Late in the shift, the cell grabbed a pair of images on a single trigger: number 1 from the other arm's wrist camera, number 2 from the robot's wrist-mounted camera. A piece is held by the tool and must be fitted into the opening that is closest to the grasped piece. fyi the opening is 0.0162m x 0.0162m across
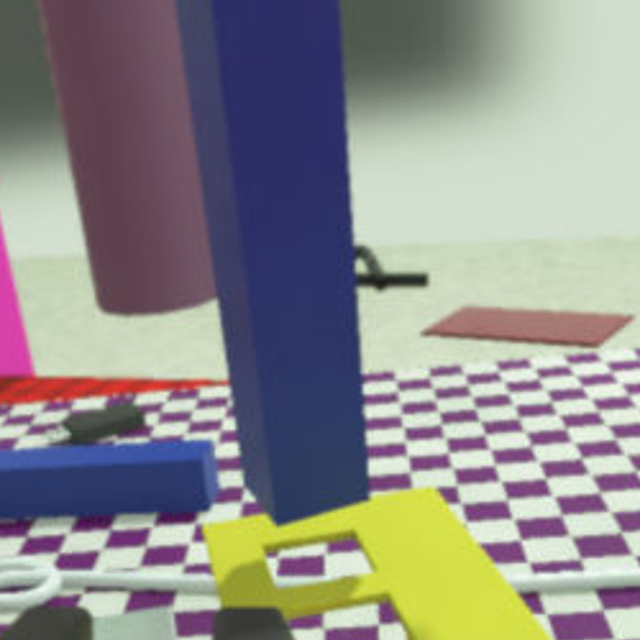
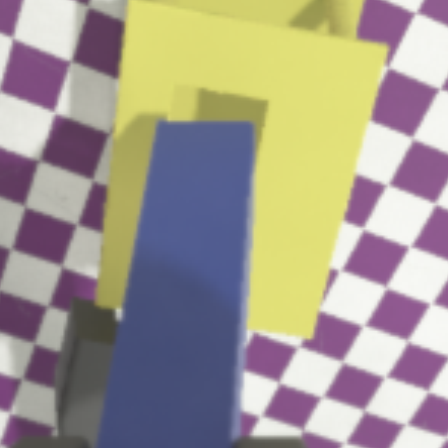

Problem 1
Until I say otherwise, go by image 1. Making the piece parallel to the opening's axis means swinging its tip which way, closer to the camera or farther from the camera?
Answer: closer
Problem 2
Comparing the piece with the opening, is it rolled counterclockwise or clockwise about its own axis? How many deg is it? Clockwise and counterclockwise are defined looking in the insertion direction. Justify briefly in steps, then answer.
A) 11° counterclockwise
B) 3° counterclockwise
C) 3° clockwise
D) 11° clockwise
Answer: Across its tip, its midline runs from [259, 505] to [350, 479]
Matched to the opening, that would run from [257, 501] to [353, 483]
So it's rolled about 11° counterclockwise
So: A
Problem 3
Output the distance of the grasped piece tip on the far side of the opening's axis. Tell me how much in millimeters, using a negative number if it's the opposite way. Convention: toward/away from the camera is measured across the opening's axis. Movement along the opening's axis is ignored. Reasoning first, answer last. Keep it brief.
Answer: Image 1: tip at [305, 492], opening at [317, 557]
Image 2: tip at [207, 163], opening at [213, 136]
Let g be the gap along the axis, d the offset away from image 1's camera, and s the offset to the right in image 1
s ≈ -0.9 mm
In image 1 it looks 10.5 mm out along the axis: 0.89 g + 0.45 d = 10.5
In image 2 it looks 4.4 mm out along the axis: 0.43 g - 0.87 d + 0.22 s = 4.4
Solving: g = 11.6 mm, d = 0.4 mm
So: 0.4
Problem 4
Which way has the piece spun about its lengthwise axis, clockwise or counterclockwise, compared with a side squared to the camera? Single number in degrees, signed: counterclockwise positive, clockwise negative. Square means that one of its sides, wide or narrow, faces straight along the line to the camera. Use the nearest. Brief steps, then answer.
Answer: Across its tip, its midline runs from [259, 505] to [350, 479]
Square to the camera, that would run from [256, 497] to [354, 487]
So it's rolled about 19° counterclockwise
So: 19
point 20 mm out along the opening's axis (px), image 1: [306, 442]
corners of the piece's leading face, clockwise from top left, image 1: [243, 484], [331, 460], [370, 500], [276, 527]
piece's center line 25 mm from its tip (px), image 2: [196, 253]
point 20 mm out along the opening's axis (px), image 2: [210, 191]
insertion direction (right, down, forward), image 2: [-0.01, -0.66, 0.75]
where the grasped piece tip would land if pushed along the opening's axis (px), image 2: [209, 132]
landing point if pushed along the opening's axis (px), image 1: [311, 556]
